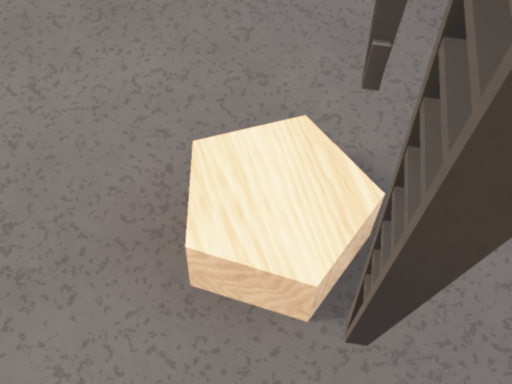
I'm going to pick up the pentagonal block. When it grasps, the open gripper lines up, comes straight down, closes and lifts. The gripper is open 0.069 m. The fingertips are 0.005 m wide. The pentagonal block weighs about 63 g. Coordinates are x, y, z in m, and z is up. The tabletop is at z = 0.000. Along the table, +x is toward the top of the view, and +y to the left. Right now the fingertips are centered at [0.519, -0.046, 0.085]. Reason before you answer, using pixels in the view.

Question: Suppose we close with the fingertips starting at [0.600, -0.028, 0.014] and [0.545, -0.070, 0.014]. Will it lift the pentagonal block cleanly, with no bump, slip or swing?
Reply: Open fingertips: [272, 126] and [386, 243]
Their height above the table: 0.014 m
Way in: clear.
The fingers overlap it by 0.015 m from their tips.
Width at the pads: 0.049 m
Once gripped, the pads press on it about 20° from head-on.
Weight: about 63 g
Center of mass: [274, 214], 0.026 m horizontally from the middle of where it's gripped
The pads can hold that.
Answer: Yes
